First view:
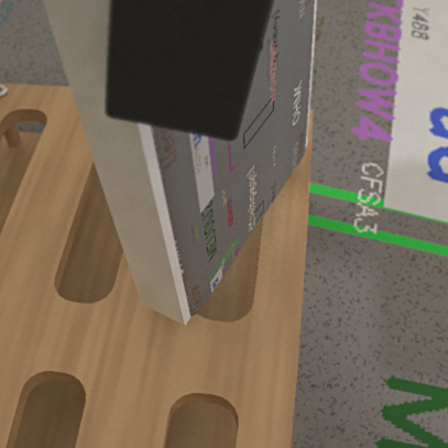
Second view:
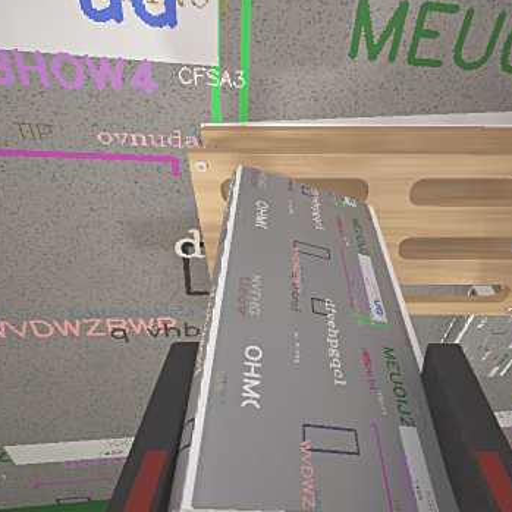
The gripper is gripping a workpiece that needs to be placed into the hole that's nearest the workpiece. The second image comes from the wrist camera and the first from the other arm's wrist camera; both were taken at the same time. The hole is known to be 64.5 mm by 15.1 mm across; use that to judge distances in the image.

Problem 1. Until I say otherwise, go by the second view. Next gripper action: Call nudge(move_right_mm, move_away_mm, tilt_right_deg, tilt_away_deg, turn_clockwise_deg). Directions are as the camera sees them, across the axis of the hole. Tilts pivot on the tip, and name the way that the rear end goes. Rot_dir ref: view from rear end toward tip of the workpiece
nudge(-3.6, -0.3, -3, -5, -23)
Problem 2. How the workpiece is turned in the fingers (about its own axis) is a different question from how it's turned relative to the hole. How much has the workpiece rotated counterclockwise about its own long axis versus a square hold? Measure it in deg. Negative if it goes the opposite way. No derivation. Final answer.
-23.5
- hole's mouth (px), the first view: [234, 212]
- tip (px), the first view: [232, 216]
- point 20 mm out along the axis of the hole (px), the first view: [238, 159]
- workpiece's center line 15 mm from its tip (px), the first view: [229, 178]
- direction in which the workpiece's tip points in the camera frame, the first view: [0.06, 0.50, 0.86]
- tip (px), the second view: [302, 196]
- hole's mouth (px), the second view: [294, 192]
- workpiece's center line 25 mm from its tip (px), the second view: [306, 241]
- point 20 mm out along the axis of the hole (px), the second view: [293, 222]
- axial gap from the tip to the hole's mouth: 3 mm
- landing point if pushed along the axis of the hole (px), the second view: [302, 192]
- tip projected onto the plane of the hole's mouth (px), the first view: [231, 223]
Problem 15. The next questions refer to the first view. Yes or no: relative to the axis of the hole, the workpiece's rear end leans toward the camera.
yes
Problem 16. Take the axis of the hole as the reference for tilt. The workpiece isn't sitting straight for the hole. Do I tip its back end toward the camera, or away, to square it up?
Away
